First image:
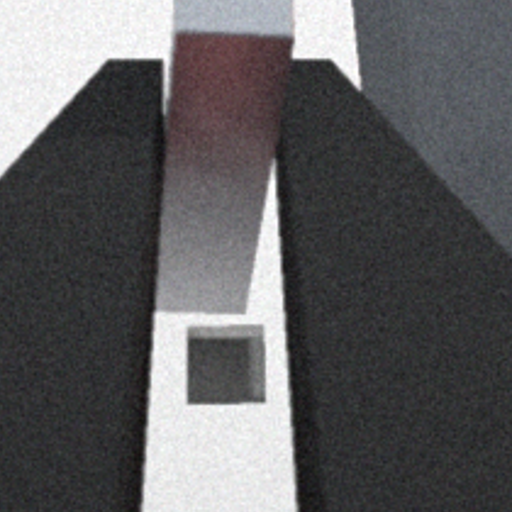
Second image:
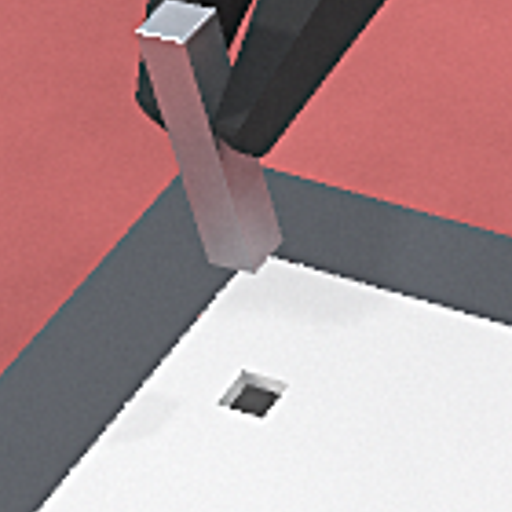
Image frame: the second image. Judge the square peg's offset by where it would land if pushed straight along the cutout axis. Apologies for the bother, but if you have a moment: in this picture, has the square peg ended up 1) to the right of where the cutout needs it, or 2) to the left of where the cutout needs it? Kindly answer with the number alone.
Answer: 1
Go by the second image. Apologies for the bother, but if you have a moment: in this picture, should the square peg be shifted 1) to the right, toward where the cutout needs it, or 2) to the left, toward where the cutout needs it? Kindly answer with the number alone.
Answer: 2
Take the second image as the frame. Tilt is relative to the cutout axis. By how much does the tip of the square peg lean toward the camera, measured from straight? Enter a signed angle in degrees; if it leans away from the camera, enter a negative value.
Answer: 2.4°
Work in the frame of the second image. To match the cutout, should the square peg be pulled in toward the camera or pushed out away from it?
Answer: Pulled in
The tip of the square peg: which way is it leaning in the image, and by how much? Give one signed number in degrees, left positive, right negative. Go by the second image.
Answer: -3.1°
